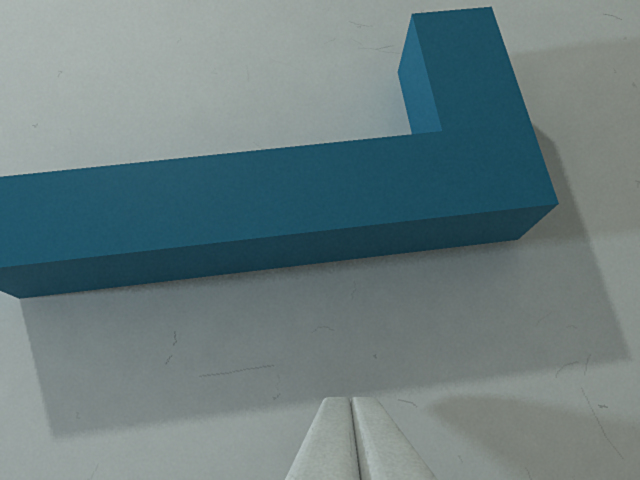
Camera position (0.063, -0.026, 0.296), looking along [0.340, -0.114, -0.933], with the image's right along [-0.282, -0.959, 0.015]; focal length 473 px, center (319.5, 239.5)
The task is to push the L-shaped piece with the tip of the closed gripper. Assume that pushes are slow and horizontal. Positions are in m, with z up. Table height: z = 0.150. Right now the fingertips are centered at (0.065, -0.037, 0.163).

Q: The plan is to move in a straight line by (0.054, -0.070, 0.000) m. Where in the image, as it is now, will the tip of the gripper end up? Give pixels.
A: (507, 167)

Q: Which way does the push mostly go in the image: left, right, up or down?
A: up

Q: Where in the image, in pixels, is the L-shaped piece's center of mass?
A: (313, 184)

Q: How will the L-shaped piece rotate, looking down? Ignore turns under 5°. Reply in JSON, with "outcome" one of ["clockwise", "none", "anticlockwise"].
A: {"outcome": "anticlockwise"}
